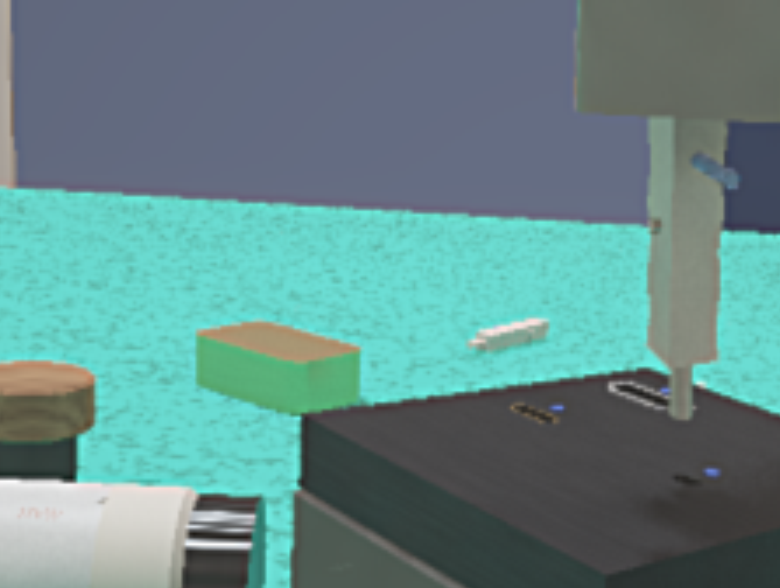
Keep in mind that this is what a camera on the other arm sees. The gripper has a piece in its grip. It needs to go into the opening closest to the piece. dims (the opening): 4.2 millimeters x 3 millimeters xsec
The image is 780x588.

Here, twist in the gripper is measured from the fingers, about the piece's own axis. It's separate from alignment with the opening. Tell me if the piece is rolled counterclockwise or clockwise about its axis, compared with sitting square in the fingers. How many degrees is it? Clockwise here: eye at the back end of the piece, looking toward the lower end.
Hard to tell from this view: somewhere between 5° clockwise and 52° counterclockwise. A closer look or another angle would help.

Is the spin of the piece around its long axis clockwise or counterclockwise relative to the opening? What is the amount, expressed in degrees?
Hard to tell from this view: probably between 32° clockwise and 25° counterclockwise. A closer look or another angle would help.

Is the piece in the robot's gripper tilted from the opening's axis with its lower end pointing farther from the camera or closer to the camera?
Farther

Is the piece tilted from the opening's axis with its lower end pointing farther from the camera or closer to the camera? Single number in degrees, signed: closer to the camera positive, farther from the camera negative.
-10

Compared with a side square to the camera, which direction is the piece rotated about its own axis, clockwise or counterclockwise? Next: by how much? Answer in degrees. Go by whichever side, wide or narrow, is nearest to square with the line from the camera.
Can't tell exactly from this view: somewhere between 12° clockwise and 45° counterclockwise. A closer look or another angle would help.

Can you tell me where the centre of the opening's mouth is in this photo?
(688, 479)

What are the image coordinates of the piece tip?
(680, 414)

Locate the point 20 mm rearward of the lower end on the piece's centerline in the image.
(683, 267)

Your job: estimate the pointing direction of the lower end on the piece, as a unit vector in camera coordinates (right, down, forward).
[-0.01, 0.90, 0.43]

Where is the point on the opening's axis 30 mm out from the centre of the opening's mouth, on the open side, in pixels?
(714, 256)

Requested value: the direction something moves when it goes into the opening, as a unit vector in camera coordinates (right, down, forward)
[-0.10, 0.96, 0.28]

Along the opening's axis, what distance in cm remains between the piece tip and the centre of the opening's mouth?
0.94 cm

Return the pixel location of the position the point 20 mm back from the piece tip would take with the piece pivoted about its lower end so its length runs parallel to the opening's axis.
(697, 262)

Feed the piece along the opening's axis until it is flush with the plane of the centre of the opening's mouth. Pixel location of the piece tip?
(672, 482)
